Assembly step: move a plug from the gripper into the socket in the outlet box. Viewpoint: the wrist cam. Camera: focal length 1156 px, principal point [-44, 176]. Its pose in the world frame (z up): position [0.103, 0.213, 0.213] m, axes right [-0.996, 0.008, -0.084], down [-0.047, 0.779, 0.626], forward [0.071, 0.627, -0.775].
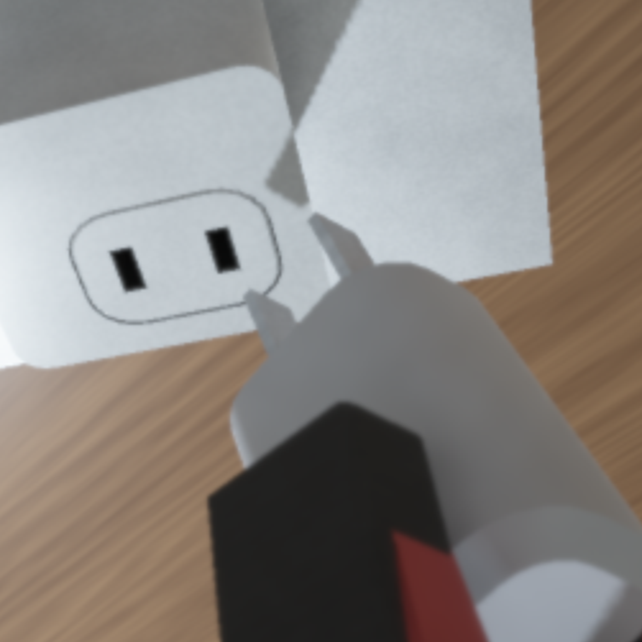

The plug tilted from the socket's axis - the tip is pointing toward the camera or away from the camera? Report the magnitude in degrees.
7° away
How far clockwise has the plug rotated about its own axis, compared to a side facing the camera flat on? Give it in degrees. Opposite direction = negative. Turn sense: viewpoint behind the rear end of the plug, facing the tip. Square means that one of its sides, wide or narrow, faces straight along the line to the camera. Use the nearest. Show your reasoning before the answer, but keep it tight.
Across its tip, its midline runs from [262, 305] to [334, 220]
Square to the camera, that would run from [244, 288] to [352, 238]
So it's rolled about 30° counterclockwise
=> -30
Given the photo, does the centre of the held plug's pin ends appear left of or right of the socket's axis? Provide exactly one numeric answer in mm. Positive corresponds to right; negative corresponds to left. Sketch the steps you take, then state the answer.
Tip at [297, 263], socket at [175, 260]
Gap along the axis ≈ 7.6 mm
Pushed straight in, it lands at [289, 222]
Its miss has a component of 118.2 px right
Scale that way ≈ 7.89 px/mm
Offset = 118.2 / 7.89 = 15.0 mm
=> 15.0
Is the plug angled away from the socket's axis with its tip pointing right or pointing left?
Left
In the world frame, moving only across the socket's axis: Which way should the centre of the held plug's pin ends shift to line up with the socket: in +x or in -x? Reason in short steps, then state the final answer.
Move right ≈ -15.0 mm, along [-0.97, -0.24, 0.00]
Move away from the camera ≈ 3.9 mm, along [-0.24, 0.97, 0.00]
x: -15.0 × -0.97 + 3.9 × -0.24 = 13.6 mm
=> +x
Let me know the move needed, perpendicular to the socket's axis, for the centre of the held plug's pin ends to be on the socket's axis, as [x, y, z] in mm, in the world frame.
[13.6, 7.5, 0.0]
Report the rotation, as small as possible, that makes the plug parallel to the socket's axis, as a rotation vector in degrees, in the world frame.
[-9, 7, 0]
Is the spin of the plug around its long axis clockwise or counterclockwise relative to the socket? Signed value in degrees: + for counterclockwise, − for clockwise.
39
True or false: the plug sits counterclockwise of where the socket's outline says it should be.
True.
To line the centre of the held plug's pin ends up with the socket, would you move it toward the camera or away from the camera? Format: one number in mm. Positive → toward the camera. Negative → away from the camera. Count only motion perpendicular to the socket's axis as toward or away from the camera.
-3.9
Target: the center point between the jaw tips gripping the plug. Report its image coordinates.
[434, 524]
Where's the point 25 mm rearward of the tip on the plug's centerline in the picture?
[367, 398]
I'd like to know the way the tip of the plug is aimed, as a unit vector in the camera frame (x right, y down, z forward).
[-0.03, -0.49, 0.87]
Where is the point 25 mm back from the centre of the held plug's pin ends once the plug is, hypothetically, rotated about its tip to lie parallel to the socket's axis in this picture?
[331, 425]
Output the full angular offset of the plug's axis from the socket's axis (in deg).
12
